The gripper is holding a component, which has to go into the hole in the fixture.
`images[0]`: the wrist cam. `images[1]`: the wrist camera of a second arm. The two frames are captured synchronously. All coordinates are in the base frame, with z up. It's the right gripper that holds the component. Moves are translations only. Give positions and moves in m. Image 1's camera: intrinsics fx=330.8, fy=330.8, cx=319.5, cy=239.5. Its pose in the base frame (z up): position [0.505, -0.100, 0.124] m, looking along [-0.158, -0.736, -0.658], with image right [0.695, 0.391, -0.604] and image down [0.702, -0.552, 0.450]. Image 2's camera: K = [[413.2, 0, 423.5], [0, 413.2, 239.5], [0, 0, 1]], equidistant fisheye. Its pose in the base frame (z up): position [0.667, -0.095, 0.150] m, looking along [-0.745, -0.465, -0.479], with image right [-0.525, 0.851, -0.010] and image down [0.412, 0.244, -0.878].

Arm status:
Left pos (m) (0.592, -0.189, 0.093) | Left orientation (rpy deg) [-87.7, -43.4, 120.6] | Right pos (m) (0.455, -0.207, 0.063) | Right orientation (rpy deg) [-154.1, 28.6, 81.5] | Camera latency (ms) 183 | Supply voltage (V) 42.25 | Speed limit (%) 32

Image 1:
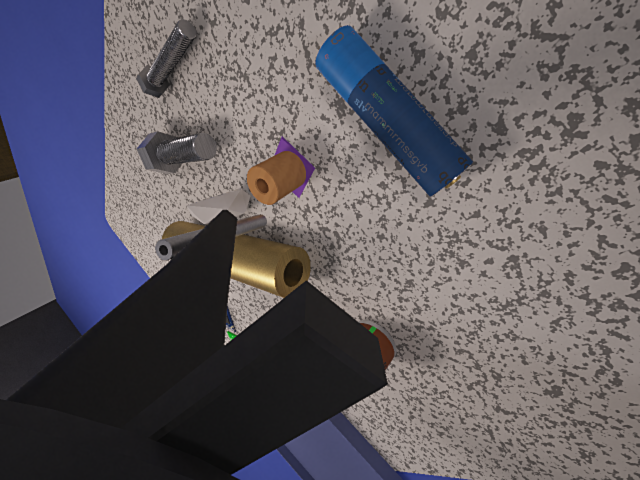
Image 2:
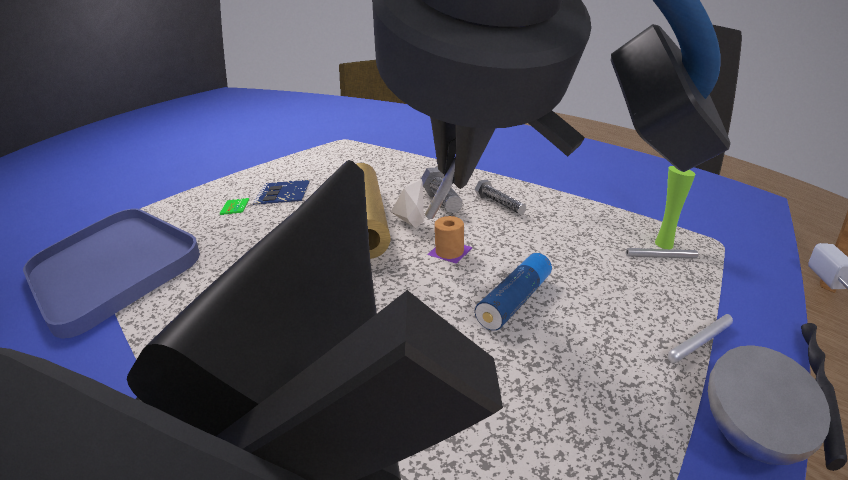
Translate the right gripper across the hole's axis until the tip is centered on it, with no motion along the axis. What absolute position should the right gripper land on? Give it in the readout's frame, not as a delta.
(0.444, -0.198, 0.064)
